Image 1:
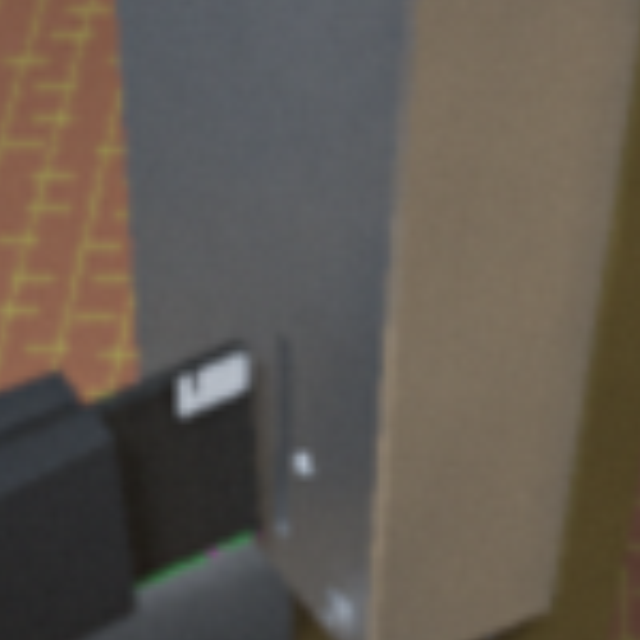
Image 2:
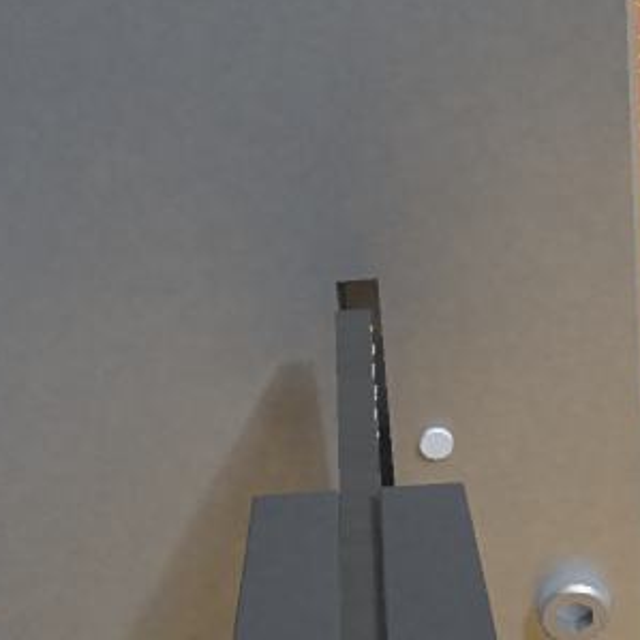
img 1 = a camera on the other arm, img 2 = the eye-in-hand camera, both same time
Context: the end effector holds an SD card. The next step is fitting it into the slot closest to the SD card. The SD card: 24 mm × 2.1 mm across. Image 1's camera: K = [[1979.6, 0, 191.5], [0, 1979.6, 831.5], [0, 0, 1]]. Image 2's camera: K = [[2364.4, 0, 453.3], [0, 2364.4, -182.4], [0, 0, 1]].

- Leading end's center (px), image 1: (251, 440)
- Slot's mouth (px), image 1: (283, 440)
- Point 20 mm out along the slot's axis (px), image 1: (102, 508)
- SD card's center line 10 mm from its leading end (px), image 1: (161, 479)
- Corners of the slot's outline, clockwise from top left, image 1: (277, 331), (291, 345), (288, 540), (276, 526)
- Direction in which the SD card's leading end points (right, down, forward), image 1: [0.87, -0.43, 0.23]
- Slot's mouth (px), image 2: (371, 446)
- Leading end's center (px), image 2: (362, 466)
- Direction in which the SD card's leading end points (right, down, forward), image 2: [-0.06, -0.44, 0.90]
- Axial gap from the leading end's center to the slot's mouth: 3.3 mm
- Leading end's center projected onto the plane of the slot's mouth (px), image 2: (362, 433)
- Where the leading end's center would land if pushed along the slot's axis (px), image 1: (280, 429)

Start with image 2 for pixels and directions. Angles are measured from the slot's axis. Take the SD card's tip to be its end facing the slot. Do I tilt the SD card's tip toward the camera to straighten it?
No.

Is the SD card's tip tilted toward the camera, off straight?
Yes.

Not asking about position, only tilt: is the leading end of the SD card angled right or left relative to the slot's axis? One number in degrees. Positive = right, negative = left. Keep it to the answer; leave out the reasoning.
-1

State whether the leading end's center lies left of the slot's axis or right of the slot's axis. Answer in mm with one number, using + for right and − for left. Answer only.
-0.6

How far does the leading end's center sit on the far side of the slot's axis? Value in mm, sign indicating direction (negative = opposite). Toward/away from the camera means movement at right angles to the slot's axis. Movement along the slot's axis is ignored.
-1.0

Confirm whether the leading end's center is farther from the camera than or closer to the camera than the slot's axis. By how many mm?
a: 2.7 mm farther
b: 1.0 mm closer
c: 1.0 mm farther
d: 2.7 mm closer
b

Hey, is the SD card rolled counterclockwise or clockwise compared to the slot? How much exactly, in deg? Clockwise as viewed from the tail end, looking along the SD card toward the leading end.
Clockwise, 1 degree

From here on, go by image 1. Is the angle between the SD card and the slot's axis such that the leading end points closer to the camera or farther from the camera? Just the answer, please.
Closer

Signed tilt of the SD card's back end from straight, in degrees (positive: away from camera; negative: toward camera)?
+2°
